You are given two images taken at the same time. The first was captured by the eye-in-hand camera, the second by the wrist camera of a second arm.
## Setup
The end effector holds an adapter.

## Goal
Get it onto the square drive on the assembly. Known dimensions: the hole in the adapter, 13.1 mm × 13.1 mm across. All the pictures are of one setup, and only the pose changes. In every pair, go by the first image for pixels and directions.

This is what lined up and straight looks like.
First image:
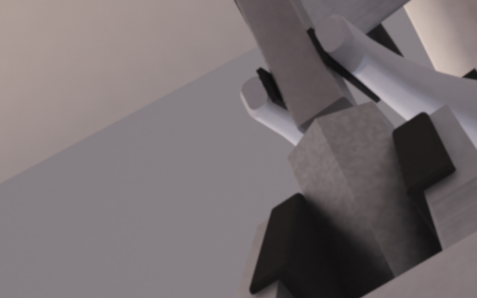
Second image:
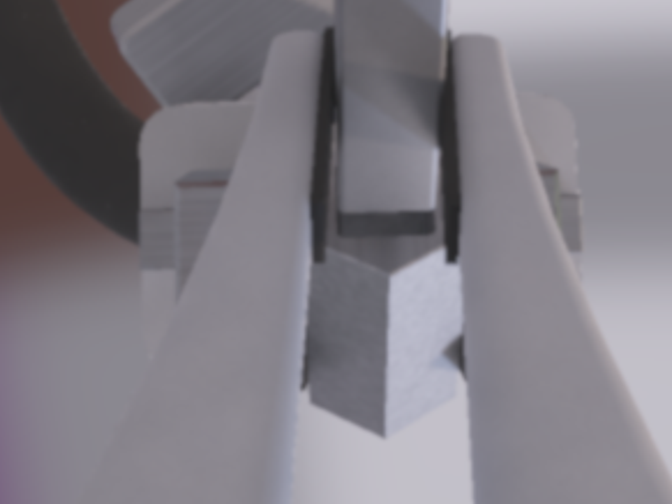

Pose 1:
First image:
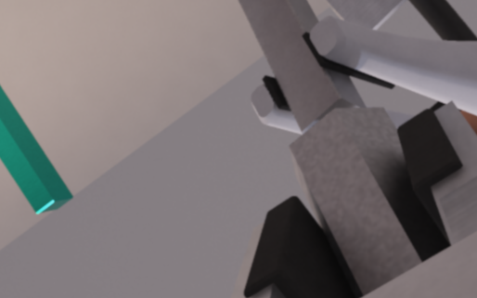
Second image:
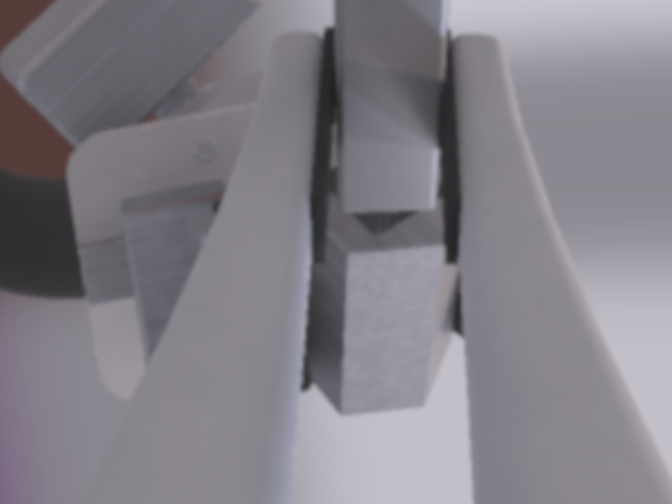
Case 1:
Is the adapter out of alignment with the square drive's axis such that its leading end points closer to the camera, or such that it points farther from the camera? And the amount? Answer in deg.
0 degrees
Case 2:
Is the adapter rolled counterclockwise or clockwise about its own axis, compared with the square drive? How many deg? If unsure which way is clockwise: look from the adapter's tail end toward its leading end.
clockwise, 35 degrees
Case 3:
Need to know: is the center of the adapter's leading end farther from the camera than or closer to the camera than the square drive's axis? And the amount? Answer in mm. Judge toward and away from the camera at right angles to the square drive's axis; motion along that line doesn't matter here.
closer, 3.6 mm
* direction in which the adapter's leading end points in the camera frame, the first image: [-0.40, -0.80, 0.45]

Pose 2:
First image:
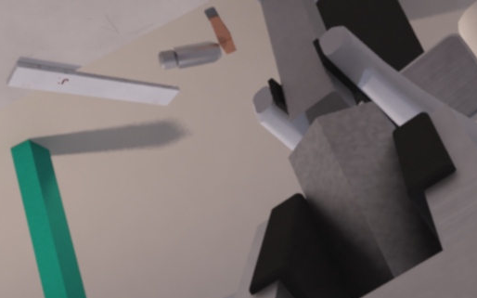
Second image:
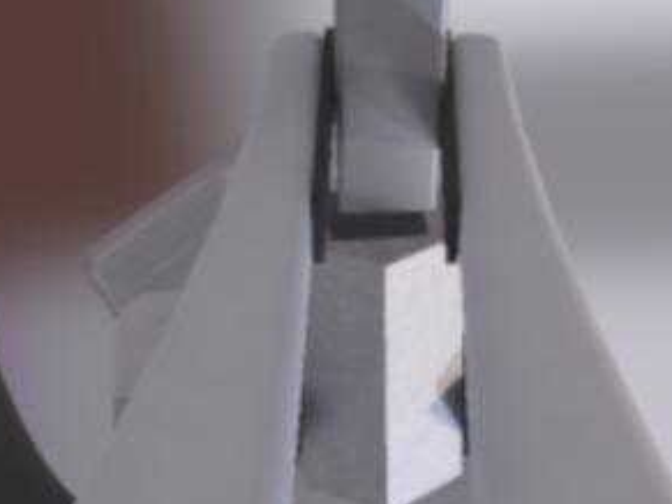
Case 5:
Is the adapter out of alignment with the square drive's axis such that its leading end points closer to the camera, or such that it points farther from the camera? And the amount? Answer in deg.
closer, 19 degrees
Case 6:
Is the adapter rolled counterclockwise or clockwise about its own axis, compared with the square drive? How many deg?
clockwise, 3 degrees
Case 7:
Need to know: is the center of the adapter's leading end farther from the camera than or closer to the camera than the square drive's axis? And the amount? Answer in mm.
farther, 0.8 mm
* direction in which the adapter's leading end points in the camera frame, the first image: [-0.37, -0.81, 0.45]

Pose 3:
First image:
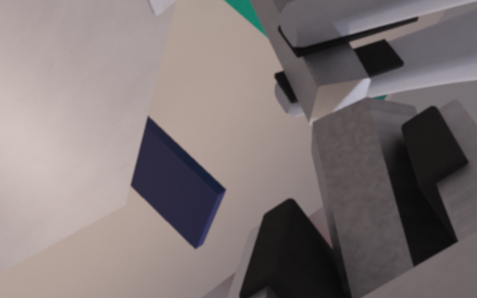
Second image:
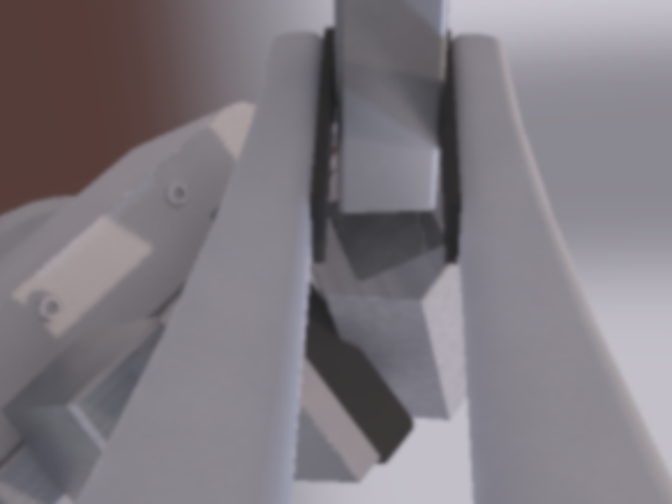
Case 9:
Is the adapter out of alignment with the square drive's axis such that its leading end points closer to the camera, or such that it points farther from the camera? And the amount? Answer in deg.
closer, 4 degrees
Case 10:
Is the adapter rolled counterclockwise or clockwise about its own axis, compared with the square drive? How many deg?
clockwise, 19 degrees
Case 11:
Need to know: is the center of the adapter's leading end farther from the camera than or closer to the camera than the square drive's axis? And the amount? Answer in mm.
farther, 0.9 mm
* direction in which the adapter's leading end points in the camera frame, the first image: [-0.20, -0.90, 0.38]
